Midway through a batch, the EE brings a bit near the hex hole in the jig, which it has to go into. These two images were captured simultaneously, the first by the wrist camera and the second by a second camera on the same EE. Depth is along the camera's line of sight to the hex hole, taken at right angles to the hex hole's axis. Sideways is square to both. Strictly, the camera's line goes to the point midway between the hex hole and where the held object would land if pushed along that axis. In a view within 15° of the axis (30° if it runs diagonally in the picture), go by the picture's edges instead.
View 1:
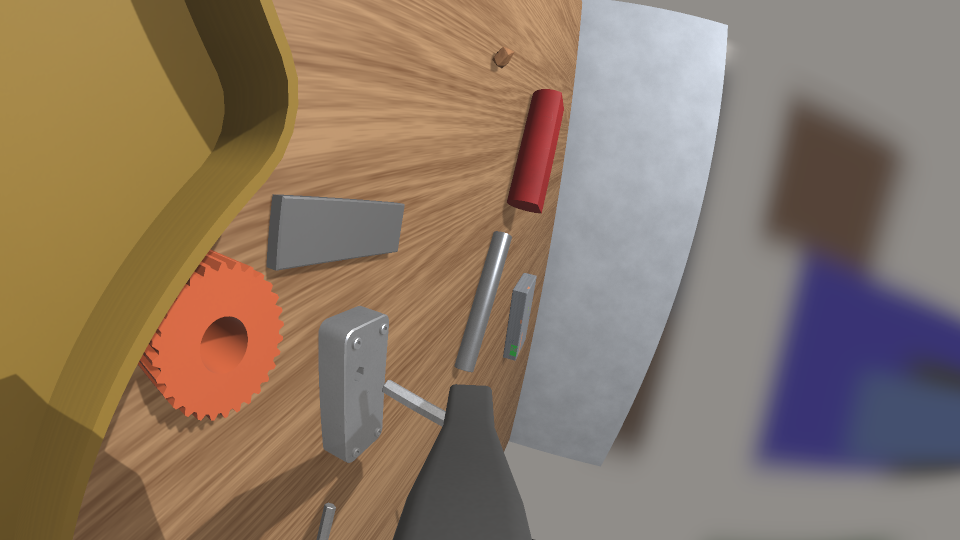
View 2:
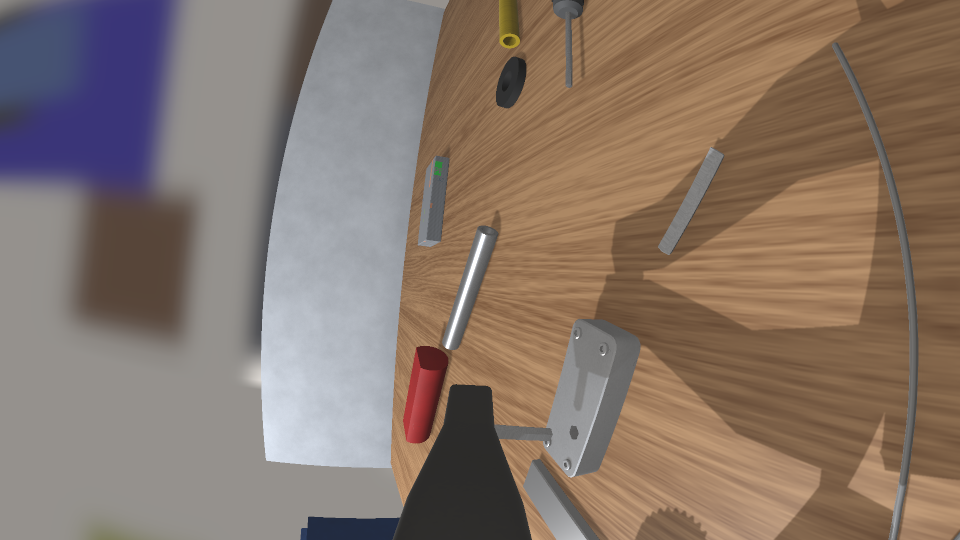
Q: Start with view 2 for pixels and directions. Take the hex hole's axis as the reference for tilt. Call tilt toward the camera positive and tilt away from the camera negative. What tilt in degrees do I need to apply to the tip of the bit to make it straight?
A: +7°

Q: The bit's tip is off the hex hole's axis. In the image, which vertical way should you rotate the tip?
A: Up

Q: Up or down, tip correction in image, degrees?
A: Up 7°

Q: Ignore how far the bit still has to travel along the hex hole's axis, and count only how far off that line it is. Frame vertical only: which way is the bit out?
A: Toward the top

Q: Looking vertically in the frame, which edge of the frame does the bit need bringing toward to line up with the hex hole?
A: The bottom edge

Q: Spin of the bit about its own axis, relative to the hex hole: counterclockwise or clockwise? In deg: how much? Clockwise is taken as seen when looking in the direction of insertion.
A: 0°

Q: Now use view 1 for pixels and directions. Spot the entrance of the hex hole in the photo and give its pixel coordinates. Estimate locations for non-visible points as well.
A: [359, 374]

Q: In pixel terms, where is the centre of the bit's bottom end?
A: [385, 385]

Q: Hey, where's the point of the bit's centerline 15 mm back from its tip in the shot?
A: [420, 405]

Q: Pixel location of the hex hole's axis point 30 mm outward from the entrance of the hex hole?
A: [429, 403]

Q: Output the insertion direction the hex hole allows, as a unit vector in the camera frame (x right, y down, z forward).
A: [-0.93, -0.23, 0.29]

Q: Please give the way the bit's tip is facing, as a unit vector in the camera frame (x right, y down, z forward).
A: [-0.89, -0.39, 0.25]

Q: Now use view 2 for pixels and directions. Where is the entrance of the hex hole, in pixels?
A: [573, 432]

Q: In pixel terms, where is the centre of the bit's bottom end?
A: [548, 434]

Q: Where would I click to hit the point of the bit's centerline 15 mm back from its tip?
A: [516, 432]

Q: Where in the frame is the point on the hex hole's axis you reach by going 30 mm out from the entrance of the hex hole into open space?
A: [506, 440]

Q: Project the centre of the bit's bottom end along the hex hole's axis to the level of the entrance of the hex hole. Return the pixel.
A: [573, 431]

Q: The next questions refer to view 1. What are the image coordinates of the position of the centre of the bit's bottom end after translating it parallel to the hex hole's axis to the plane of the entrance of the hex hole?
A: [360, 374]

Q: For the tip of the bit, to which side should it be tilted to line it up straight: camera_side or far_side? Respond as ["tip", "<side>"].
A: ["tip", "far_side"]
